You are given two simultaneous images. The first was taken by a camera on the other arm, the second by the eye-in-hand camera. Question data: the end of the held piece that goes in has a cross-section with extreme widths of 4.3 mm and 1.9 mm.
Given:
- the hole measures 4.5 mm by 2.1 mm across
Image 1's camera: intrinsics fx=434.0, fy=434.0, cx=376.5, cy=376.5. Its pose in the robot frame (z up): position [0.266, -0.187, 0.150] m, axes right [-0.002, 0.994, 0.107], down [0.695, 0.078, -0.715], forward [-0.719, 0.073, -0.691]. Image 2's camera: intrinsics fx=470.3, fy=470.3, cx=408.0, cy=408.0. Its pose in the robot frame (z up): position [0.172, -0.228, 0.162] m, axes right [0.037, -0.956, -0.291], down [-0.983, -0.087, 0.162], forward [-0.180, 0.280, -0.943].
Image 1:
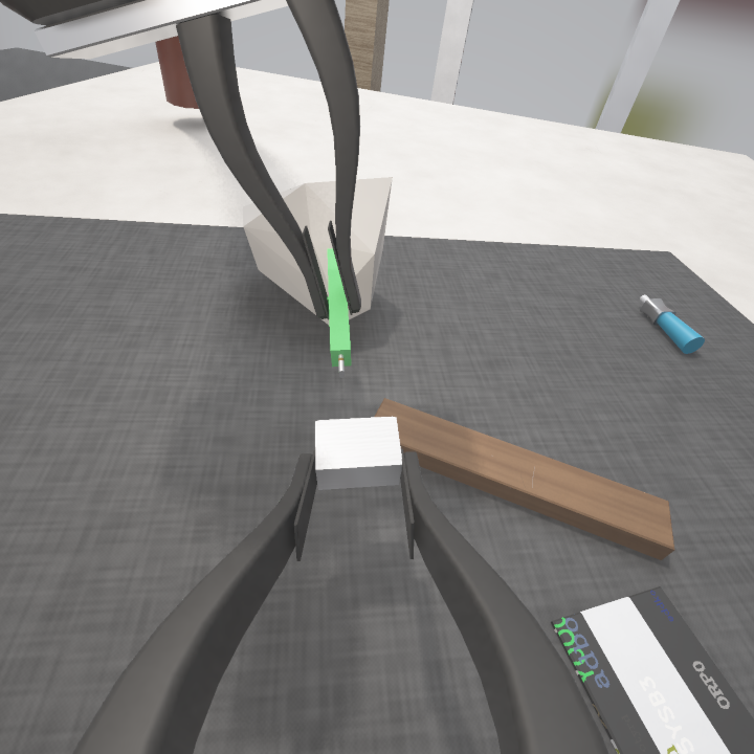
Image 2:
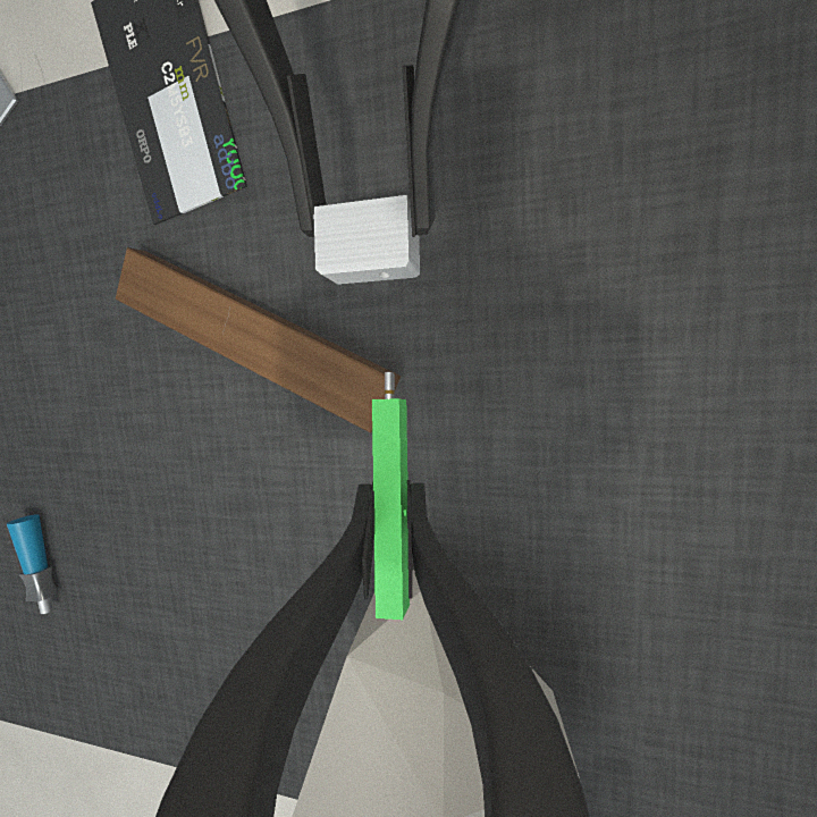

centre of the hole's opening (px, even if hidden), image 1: [343, 429]
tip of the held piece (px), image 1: [341, 374]
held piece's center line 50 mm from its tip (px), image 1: [337, 275]
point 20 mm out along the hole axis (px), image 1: [340, 376]
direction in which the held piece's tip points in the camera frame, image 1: [0.09, 0.81, -0.58]
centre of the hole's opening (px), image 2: [383, 274]
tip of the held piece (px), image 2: [389, 372]
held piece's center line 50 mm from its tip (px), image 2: [392, 566]
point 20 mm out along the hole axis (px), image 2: [386, 355]
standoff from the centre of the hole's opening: 24.1 mm
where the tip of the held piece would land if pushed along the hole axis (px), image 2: [386, 278]
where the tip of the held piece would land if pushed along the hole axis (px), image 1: [345, 435]
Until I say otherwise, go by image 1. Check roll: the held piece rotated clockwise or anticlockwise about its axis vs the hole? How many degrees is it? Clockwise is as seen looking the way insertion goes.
Can't tell exactly from this view: somewhere between 7° clockwise and 26° anticlockwise. I'd look again from closer, or from another side.
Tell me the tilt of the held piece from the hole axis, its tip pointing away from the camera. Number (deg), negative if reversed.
2
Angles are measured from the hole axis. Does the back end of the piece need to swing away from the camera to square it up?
Yes
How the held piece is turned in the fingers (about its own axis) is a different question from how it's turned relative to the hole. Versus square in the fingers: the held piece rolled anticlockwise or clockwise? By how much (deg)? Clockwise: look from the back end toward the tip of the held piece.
Hard to tell from this view: probably between 3° anticlockwise and 36° anticlockwise. A closer look or another angle would help.
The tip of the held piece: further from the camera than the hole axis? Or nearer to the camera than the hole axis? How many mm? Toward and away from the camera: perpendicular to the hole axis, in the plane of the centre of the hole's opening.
further, 3.9 mm
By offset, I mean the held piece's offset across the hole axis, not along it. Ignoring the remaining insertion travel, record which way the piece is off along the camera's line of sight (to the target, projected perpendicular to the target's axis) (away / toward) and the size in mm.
Away, 3.9 mm
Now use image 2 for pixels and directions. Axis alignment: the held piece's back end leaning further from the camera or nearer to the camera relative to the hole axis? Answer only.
nearer
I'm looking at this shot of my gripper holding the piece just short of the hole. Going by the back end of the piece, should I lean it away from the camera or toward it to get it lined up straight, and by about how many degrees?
Away from the camera, 2°
